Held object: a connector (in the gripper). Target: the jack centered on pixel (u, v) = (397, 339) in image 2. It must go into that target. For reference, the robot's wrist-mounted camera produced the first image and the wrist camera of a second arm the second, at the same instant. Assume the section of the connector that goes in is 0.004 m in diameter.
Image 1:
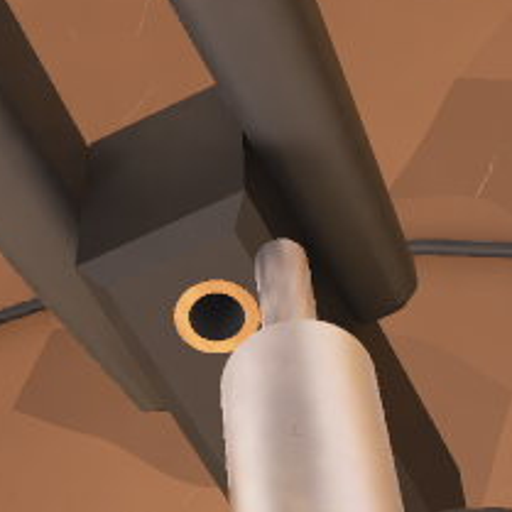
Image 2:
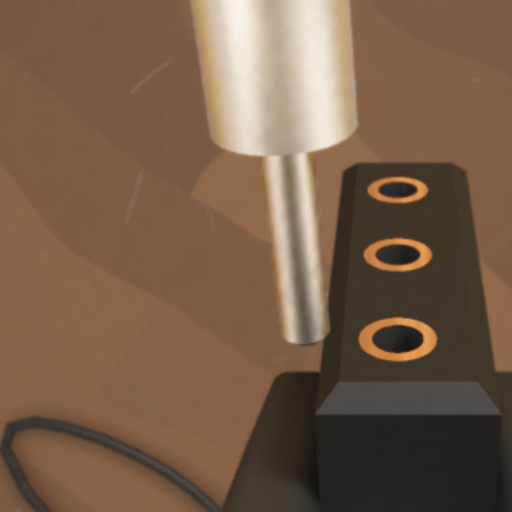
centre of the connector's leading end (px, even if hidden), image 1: [280, 258]
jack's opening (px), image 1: [216, 317]
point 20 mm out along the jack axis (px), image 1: [217, 465]
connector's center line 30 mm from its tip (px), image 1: [313, 490]
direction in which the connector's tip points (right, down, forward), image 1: [-0.09, -0.56, 0.82]
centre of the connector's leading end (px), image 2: [306, 336]
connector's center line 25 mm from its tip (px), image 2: [274, 30]
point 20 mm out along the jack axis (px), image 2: [397, 118]
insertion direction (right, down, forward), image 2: [0.00, 0.85, 0.53]
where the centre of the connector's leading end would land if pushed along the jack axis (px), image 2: [307, 364]
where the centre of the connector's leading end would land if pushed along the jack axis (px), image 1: [279, 240]
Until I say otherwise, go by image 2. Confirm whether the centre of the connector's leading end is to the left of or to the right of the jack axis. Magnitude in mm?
left, 7.7 mm
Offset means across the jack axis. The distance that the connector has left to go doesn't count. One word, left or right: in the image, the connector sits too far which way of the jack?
left
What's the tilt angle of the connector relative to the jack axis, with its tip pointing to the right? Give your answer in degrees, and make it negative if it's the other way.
2
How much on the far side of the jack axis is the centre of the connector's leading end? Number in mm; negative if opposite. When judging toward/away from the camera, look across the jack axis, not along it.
-3.5
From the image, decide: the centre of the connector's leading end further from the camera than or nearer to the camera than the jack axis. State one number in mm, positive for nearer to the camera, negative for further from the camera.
3.5
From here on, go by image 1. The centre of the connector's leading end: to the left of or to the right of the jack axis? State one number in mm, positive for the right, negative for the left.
5.1
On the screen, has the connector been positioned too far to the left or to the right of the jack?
It has been positioned too far to the right.
